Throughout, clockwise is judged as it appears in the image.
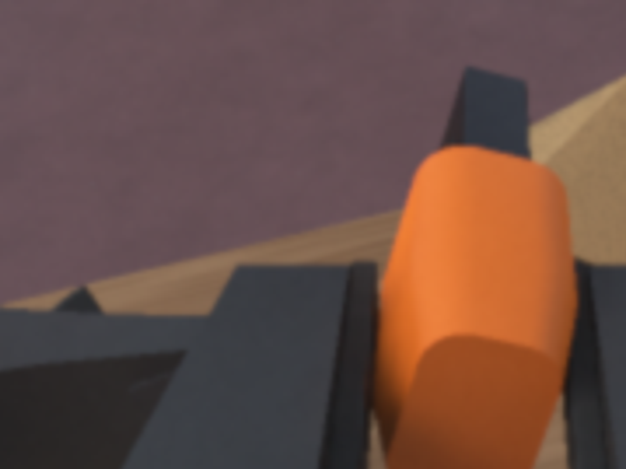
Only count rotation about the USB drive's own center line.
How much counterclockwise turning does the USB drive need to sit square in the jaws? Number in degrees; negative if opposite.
15
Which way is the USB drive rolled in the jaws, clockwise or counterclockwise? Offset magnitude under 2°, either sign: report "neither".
Clockwise
